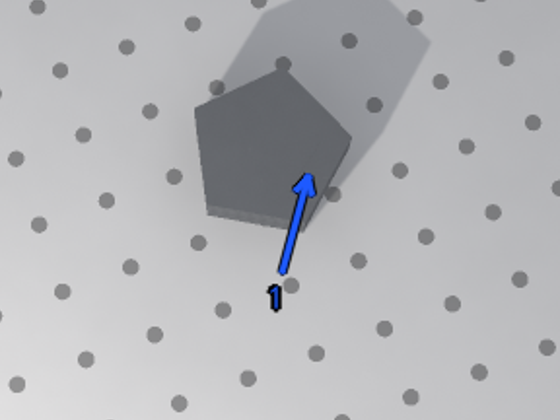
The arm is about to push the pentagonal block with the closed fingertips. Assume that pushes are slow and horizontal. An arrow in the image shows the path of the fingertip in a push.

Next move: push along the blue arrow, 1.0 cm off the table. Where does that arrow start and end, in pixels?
From (282, 271) to (308, 177)

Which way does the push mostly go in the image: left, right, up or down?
up

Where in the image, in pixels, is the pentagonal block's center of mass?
(267, 153)

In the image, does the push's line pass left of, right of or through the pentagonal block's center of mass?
Right of it

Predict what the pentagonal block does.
It slides, and turns counterclockwise by about 20° (seen from above).
